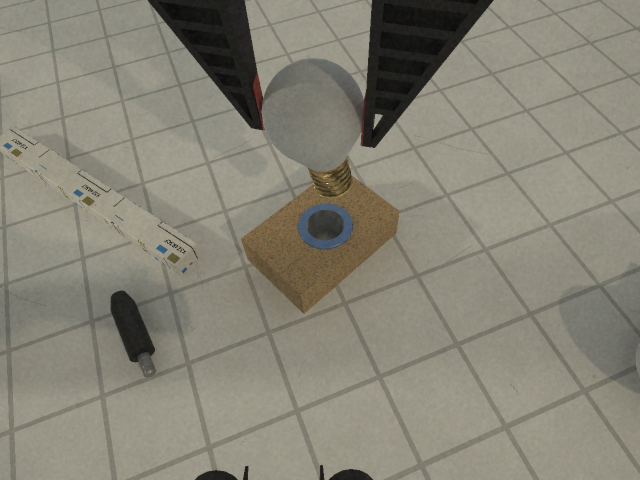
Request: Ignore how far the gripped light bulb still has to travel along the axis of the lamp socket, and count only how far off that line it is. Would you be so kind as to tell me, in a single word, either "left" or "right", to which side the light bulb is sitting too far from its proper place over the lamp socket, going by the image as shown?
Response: right
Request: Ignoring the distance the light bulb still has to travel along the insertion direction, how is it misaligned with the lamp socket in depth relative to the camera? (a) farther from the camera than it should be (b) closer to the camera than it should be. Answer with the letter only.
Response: b
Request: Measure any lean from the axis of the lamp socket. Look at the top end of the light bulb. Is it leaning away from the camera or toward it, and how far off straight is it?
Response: Away from the camera, 4.4 degrees
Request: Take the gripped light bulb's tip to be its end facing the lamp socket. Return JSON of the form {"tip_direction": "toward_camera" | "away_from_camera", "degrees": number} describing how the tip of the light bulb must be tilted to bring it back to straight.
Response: {"tip_direction": "away_from_camera", "degrees": 4.4}
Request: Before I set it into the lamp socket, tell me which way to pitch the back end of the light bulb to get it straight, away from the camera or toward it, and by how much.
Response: Toward the camera by 4.4°
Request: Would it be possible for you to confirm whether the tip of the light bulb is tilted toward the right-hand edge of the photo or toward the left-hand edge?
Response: It is tilted toward the right-hand edge.
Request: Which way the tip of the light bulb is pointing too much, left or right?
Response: It points too much to the right.
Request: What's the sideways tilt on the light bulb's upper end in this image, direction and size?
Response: Left, 9.4°
